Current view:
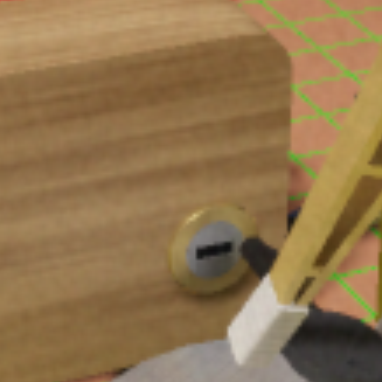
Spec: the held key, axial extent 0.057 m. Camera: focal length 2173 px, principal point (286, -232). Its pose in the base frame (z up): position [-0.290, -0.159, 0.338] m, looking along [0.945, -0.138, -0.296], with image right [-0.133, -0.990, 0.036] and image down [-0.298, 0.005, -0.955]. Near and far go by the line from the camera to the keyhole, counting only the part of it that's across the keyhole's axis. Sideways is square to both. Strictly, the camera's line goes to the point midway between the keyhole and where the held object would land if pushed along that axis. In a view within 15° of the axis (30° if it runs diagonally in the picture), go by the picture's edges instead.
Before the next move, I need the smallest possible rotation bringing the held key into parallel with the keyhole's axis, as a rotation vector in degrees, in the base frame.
[-1, 4, 0]

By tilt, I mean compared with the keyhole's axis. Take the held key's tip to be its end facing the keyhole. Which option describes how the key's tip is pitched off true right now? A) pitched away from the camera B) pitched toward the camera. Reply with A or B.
B

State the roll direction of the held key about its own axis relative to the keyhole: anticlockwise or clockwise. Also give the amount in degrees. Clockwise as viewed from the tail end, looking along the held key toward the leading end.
Hard to tell from this view: somewhere between 37 degrees clockwise and 9 degrees clockwise. I'd look again from closer, or from another side.

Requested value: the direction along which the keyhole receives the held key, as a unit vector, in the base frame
[0.95, 0.31, 0.00]

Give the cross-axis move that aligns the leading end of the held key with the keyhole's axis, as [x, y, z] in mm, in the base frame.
[-0.1, 0.3, -12.2]

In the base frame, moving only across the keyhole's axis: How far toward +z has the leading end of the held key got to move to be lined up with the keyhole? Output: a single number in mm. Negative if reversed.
-12

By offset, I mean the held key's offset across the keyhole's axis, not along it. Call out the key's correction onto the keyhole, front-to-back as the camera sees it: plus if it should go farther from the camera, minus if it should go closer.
+10 mm

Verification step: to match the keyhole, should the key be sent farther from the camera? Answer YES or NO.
YES

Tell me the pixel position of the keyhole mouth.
(215, 249)

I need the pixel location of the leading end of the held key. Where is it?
(251, 241)

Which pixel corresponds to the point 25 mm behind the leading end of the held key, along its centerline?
(299, 302)

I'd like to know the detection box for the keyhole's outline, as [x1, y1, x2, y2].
[196, 240, 233, 259]

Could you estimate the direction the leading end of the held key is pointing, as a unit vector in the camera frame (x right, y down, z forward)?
[-0.42, -0.34, 0.84]

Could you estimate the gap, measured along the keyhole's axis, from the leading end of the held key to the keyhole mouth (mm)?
19

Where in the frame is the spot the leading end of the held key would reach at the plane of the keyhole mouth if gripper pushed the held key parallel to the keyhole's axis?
(217, 203)

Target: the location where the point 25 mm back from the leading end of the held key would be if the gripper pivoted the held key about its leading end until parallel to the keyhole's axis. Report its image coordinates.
(300, 295)
